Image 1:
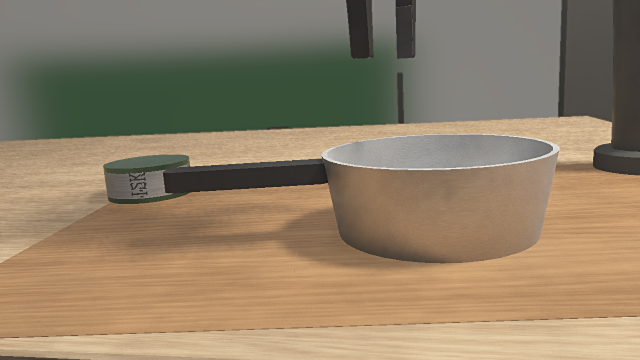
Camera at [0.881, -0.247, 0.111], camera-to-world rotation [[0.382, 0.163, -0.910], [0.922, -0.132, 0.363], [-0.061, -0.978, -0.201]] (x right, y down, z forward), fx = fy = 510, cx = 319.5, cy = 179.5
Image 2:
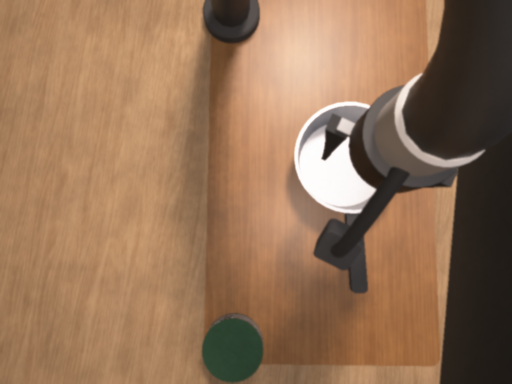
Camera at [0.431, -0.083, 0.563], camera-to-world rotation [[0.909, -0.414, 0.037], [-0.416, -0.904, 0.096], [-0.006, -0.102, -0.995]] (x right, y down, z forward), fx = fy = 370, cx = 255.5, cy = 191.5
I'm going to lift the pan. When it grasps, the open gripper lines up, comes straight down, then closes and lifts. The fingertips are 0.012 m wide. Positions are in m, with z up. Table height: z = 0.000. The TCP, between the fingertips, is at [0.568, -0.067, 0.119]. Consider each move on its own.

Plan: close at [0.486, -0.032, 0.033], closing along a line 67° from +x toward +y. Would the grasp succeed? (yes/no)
no

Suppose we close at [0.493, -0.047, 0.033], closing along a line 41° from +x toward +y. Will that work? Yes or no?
No

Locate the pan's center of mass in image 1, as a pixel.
[426, 200]

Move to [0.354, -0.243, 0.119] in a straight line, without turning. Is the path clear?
Yes.

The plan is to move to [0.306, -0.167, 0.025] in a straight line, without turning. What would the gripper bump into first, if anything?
The can

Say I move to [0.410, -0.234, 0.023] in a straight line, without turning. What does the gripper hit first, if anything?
Nothing

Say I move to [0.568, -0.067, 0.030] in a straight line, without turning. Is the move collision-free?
Yes.
